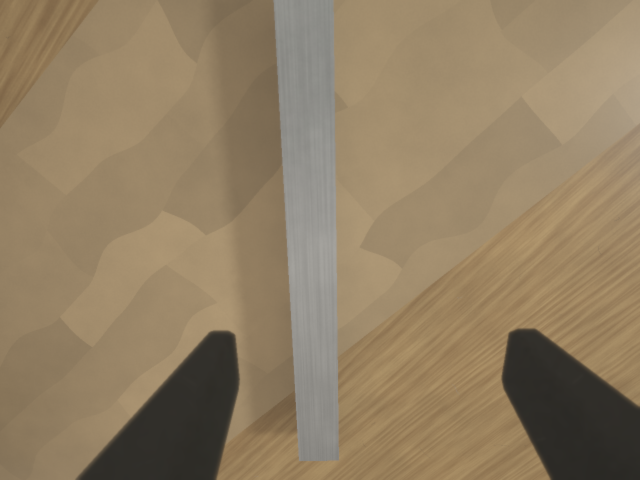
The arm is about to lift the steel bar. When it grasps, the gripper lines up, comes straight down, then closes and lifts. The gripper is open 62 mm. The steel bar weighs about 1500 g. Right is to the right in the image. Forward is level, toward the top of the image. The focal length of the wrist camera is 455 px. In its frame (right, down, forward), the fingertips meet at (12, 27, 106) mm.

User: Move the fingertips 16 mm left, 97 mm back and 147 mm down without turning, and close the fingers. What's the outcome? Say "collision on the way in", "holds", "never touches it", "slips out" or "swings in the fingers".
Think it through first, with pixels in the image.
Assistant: Open fingertips: (265, 342) and (366, 342)
Their height above the table: 15 mm
Way in: clear.
The fingers overlap it by 13 mm from their tips.
Width at the pads: 25 mm
Once gripped, the pads press on it head-on.
Weight: about 1500 g
Center of mass: (313, 265), 52 mm horizontally from the middle of where it's gripped
That's more twist than the pads can resist.
Answer: swings in the fingers

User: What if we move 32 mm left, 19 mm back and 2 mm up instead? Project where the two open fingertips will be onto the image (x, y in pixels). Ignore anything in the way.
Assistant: (111, 425) and (365, 424)
